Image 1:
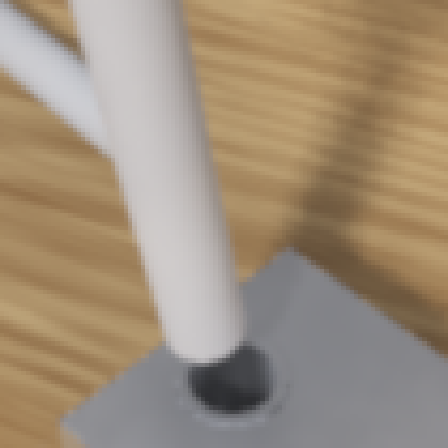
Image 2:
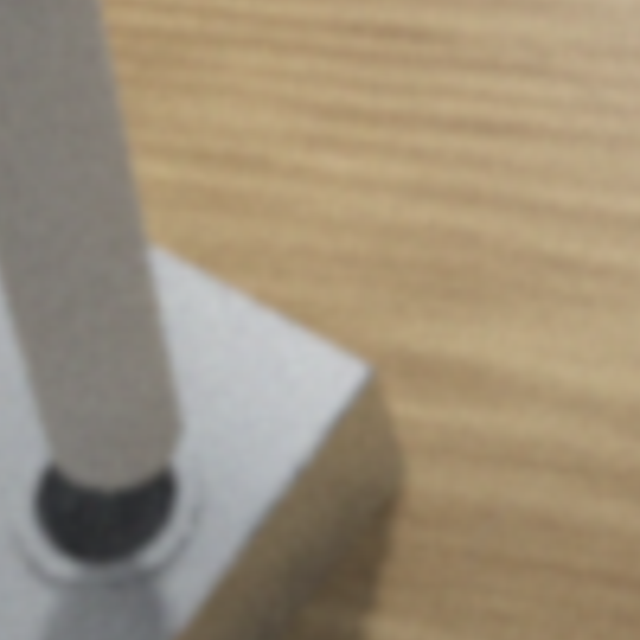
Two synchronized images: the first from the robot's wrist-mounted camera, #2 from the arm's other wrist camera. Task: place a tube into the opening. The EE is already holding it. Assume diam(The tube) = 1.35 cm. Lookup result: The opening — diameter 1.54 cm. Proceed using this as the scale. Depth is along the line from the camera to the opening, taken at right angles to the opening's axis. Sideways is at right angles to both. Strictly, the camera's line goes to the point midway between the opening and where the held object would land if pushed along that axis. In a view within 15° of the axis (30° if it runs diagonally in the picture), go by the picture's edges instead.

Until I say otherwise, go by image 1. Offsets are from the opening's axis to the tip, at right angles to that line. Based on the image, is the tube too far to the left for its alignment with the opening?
Yes
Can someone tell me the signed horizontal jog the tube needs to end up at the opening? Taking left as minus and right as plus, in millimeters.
+4.5 mm
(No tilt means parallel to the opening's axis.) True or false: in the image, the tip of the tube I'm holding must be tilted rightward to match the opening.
False
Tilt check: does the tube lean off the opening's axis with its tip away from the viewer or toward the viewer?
away
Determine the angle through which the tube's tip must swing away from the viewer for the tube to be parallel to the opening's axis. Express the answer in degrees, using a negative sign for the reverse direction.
-6
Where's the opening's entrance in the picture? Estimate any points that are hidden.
(232, 377)
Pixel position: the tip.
(205, 326)
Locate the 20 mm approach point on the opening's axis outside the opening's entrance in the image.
(233, 302)
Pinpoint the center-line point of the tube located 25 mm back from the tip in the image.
(183, 236)
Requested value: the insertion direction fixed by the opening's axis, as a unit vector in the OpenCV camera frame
[-0.01, 0.75, 0.66]
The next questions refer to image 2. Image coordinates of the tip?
(114, 428)
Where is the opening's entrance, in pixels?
(104, 496)
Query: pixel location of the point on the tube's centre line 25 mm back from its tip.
(76, 274)
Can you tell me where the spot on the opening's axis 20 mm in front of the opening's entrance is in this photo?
(52, 410)
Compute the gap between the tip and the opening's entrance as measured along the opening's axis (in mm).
13.8
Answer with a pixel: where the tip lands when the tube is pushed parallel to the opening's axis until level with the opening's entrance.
(147, 487)
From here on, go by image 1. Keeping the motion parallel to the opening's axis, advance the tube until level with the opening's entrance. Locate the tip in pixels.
(206, 377)
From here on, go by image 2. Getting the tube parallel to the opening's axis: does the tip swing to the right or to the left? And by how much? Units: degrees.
9° right
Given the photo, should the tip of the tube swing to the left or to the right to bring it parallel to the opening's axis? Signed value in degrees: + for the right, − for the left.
9
